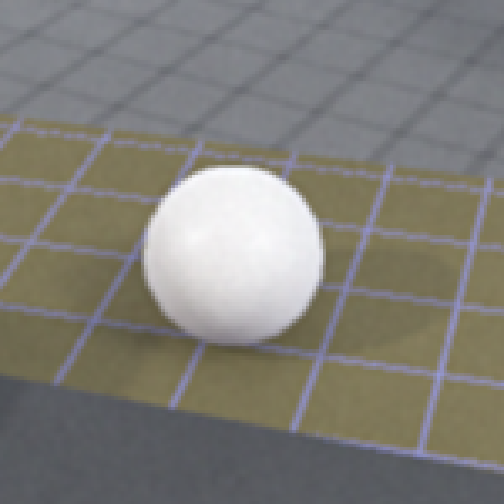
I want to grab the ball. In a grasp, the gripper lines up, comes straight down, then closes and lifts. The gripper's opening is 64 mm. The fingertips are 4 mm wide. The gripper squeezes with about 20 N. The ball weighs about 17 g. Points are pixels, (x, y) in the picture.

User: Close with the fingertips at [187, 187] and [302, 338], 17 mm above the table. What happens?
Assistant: It's held firmly, and lifts cleanly.
